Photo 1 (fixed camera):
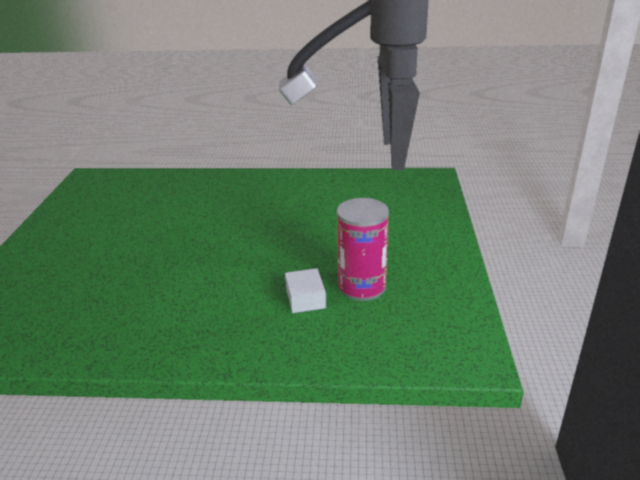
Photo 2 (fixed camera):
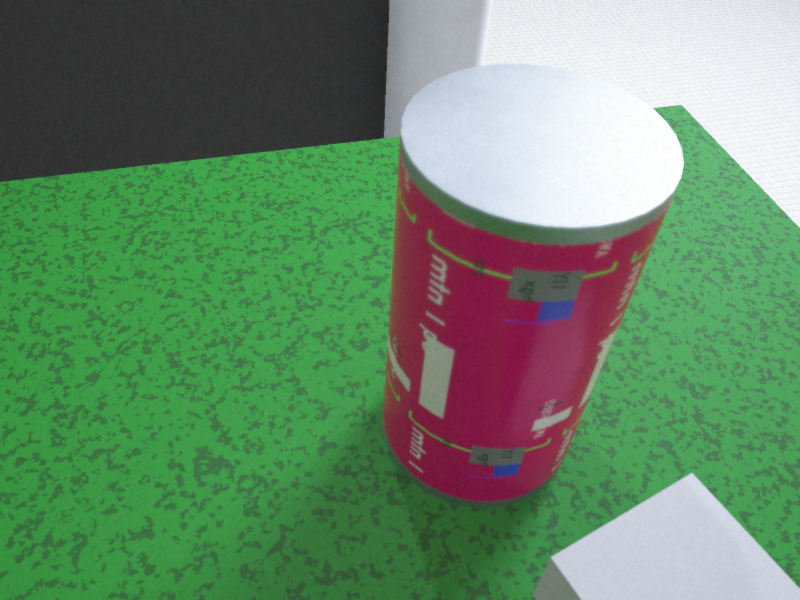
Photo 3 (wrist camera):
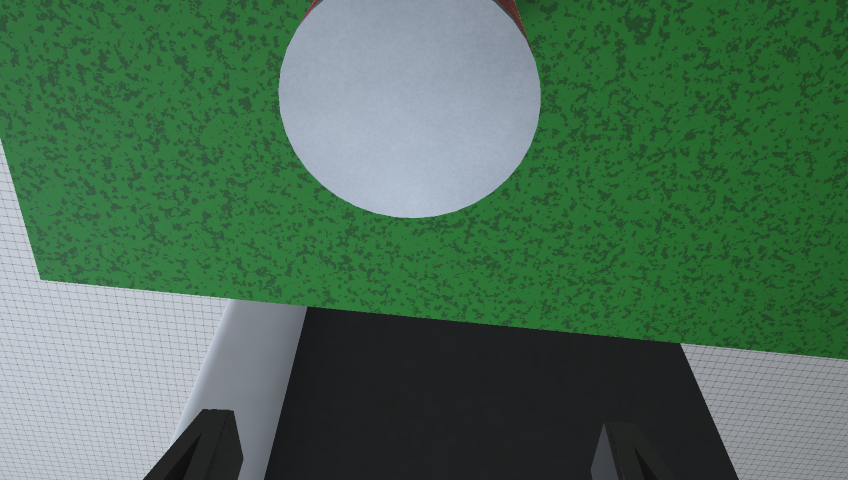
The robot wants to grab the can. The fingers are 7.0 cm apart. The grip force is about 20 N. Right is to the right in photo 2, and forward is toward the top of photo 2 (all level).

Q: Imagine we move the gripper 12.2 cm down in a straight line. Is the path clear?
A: Yes.
